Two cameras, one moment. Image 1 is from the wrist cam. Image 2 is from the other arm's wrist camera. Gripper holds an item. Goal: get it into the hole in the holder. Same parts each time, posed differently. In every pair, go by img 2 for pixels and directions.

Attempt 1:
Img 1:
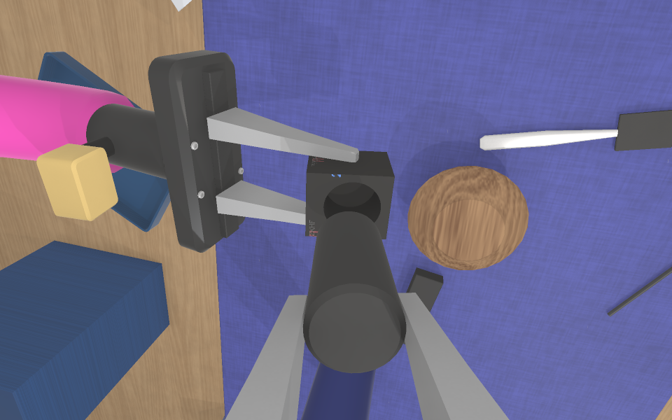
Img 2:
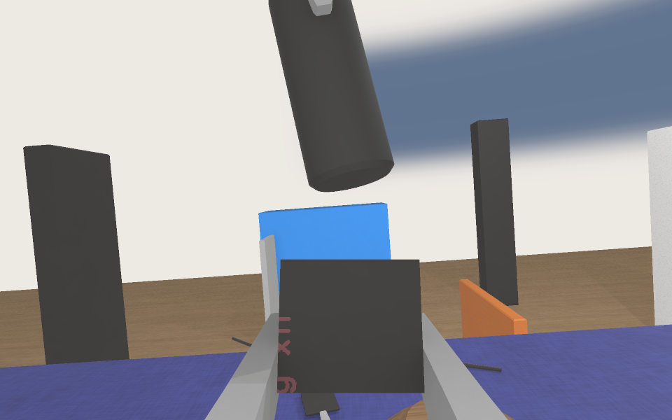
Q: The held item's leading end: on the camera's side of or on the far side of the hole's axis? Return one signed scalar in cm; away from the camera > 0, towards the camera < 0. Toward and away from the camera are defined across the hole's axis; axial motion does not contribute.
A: -0.28

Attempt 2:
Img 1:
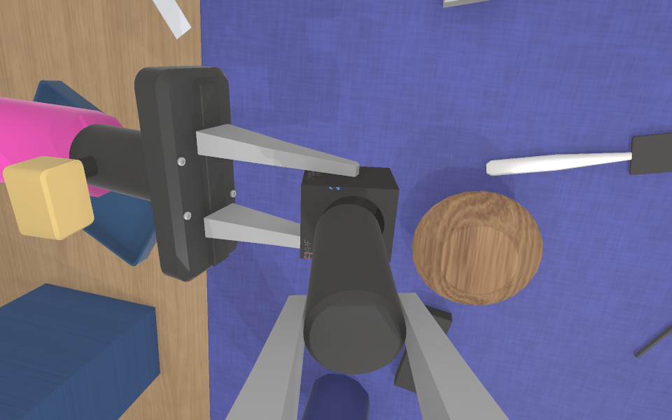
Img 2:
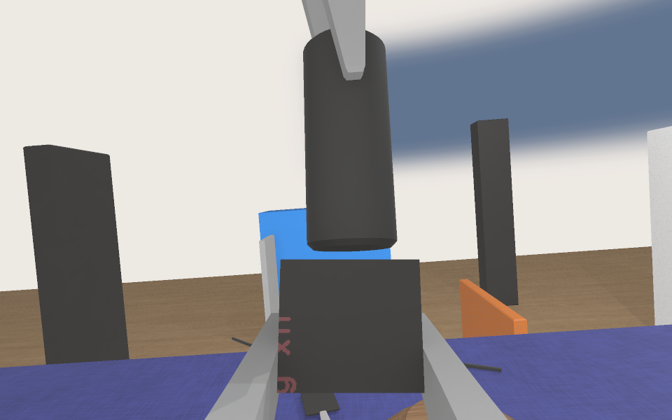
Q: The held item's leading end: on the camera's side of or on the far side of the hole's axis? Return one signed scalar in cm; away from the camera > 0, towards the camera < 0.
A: -0.24
